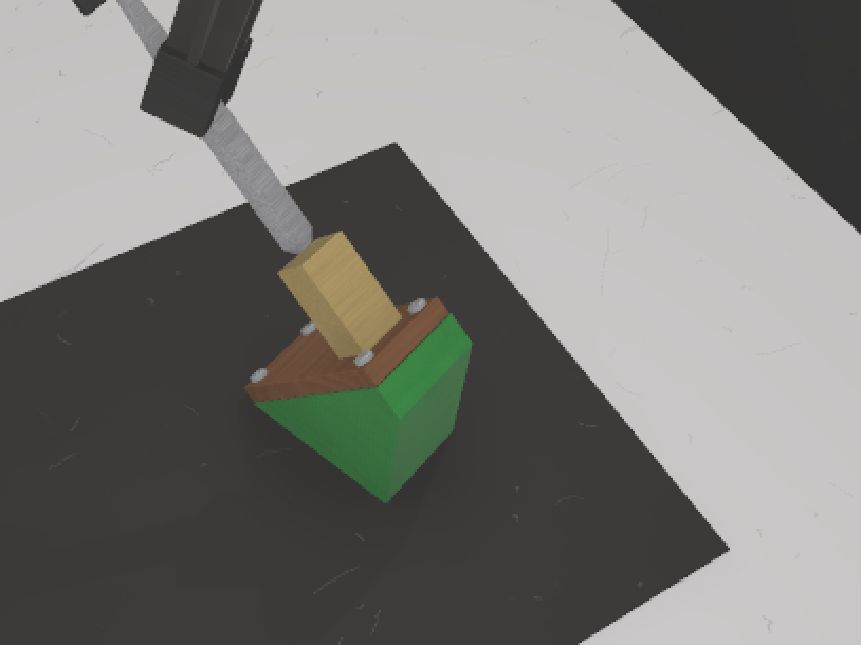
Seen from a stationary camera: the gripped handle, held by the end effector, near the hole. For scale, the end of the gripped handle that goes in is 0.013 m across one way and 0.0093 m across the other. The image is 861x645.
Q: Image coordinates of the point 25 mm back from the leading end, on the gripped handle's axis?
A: [262, 188]
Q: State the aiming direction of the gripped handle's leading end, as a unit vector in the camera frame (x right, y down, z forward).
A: [0.51, 0.76, 0.40]
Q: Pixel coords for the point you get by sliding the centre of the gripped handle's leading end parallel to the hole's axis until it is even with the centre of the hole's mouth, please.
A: [307, 252]
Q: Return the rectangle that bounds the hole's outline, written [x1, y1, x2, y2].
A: [291, 238, 326, 264]
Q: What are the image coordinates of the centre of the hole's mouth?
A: [309, 251]
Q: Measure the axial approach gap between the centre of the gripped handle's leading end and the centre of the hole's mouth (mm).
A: 3 mm
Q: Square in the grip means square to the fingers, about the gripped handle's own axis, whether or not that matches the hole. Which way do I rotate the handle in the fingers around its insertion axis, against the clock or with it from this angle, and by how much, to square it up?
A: Against the clock, 25.5°
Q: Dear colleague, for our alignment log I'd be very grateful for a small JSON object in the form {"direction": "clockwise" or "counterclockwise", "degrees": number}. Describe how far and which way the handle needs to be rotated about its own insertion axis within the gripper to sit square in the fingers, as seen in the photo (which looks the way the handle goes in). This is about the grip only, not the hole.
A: {"direction": "counterclockwise", "degrees": 25.5}
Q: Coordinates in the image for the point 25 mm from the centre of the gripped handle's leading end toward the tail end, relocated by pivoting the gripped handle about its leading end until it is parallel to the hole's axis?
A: [260, 186]
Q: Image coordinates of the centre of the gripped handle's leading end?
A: [303, 246]
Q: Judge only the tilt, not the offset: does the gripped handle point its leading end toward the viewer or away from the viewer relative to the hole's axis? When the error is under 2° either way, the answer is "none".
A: Away
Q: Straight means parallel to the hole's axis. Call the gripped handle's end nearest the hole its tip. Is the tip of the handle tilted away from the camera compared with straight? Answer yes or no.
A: yes
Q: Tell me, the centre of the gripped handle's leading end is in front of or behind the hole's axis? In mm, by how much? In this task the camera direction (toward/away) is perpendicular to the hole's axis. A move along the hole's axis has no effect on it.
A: Can't tell exactly from this view: somewhere between 2 mm in front and 14 mm behind. I'd look again from closer, or from another side.
